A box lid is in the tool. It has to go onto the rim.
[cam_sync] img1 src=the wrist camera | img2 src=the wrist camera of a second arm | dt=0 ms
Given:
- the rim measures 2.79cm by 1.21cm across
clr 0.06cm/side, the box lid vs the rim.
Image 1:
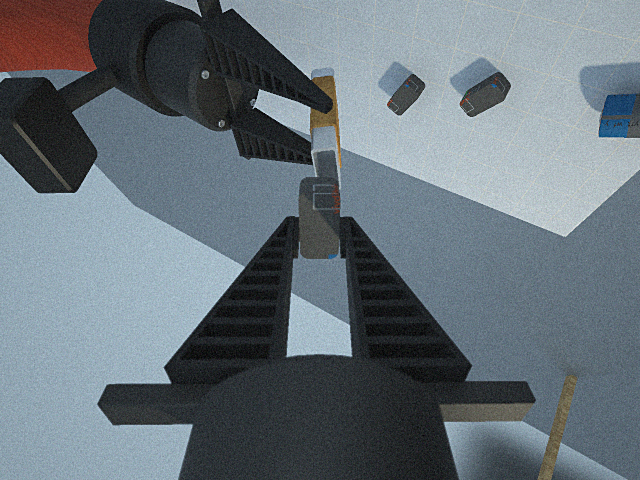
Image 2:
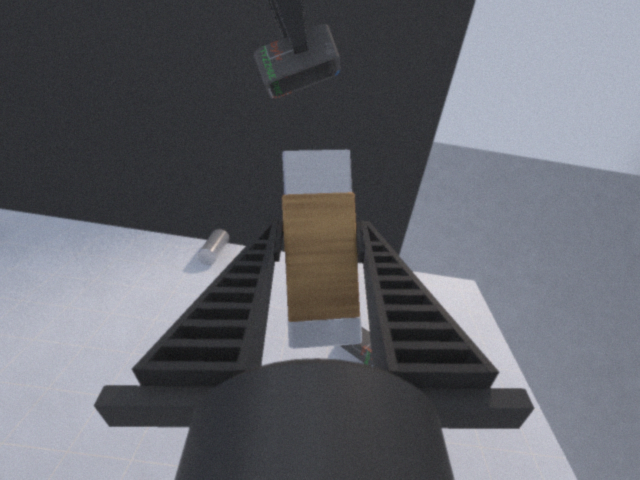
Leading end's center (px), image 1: (319, 210)
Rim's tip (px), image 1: (326, 171)
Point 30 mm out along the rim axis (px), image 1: (327, 214)
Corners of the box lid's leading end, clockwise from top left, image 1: (299, 176), (339, 176), (336, 241), (301, 241)
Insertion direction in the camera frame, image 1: [-0.01, -0.77, 0.64]
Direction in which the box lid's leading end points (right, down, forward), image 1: [-0.02, -0.55, 0.83]
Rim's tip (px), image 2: (315, 154)
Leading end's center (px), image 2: (304, 78)
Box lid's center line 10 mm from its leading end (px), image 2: (295, 56)
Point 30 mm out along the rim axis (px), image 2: (312, 84)
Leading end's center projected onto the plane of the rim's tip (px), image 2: (307, 152)
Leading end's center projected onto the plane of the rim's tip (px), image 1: (319, 166)
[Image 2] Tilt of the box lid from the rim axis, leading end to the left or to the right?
Right
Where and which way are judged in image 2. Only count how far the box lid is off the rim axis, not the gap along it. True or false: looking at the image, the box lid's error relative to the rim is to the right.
False
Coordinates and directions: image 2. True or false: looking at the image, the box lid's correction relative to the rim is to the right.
True
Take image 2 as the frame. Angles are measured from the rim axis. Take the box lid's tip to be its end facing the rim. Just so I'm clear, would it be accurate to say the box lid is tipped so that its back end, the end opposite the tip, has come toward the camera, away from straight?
No
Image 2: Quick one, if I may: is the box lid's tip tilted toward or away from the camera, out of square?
Toward
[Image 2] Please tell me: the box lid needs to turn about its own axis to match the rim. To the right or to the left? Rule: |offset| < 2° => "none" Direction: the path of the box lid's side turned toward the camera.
Right
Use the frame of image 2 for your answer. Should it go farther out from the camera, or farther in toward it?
Farther out from the camera, 3 mm.
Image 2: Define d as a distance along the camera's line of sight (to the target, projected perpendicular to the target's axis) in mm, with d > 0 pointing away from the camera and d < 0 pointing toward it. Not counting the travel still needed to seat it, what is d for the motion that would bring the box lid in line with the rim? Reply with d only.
3
